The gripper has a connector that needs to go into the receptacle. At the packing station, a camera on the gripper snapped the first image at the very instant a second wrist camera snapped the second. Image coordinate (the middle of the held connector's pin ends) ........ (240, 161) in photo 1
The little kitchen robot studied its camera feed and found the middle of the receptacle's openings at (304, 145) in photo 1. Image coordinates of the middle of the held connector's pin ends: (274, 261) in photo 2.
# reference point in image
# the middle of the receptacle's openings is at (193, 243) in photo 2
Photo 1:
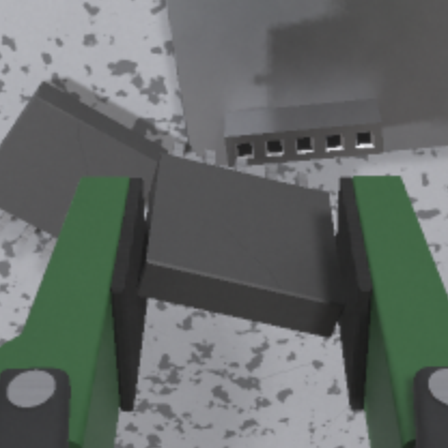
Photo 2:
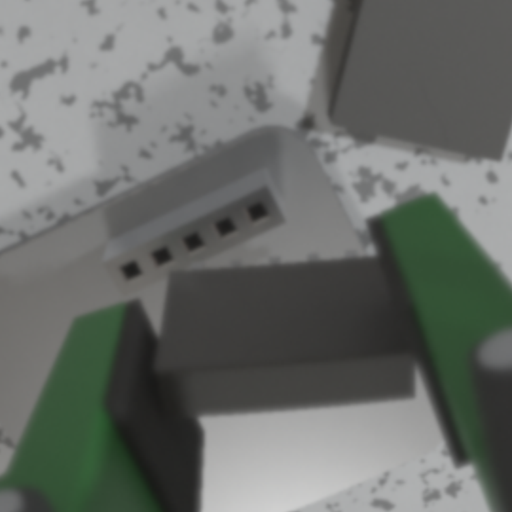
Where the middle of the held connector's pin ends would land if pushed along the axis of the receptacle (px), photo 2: (272, 235)
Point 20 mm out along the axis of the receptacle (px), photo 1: (313, 217)
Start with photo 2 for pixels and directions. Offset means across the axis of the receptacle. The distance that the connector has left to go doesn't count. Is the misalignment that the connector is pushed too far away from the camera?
No
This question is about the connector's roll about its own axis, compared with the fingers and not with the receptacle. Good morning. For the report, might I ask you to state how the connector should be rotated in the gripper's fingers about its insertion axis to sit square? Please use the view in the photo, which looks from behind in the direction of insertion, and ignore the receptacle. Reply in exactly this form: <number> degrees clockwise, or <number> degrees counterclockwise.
17 degrees counterclockwise
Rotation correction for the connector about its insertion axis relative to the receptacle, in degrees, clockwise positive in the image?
-23
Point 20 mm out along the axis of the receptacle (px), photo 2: (186, 306)
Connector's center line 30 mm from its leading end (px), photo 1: (240, 291)
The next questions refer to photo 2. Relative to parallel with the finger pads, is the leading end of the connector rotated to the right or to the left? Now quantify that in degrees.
0°
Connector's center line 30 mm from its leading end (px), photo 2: (285, 378)
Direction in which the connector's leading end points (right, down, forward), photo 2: [-0.05, -0.18, 0.98]
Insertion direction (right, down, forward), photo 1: [0.00, -0.43, 0.90]
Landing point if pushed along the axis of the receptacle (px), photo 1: (240, 131)
